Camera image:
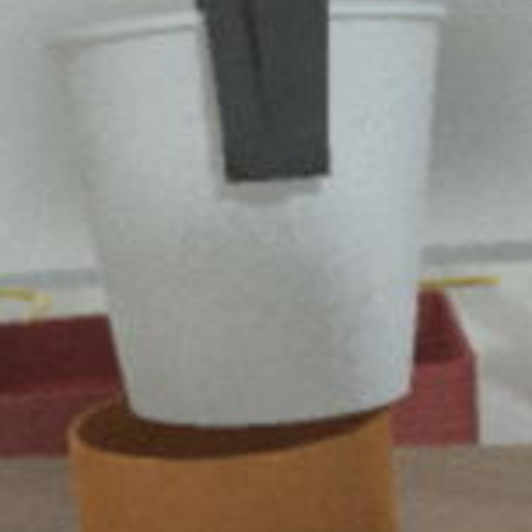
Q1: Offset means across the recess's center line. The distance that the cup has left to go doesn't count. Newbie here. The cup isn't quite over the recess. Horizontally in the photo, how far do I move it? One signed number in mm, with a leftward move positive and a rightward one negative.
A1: +8.2 mm
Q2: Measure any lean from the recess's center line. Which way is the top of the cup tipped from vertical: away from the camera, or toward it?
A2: away
